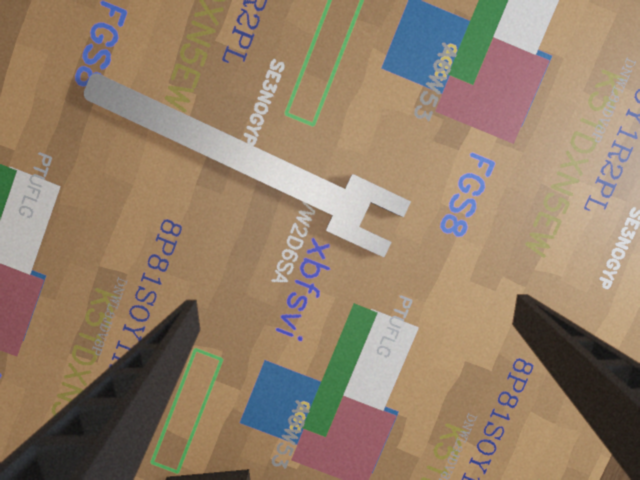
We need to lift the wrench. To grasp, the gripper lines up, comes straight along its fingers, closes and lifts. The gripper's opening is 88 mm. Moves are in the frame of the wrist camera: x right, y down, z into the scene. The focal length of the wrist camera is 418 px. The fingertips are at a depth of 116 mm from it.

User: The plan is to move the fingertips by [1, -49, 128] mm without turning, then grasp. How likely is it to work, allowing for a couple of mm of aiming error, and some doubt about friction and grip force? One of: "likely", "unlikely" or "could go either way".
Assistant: could go either way
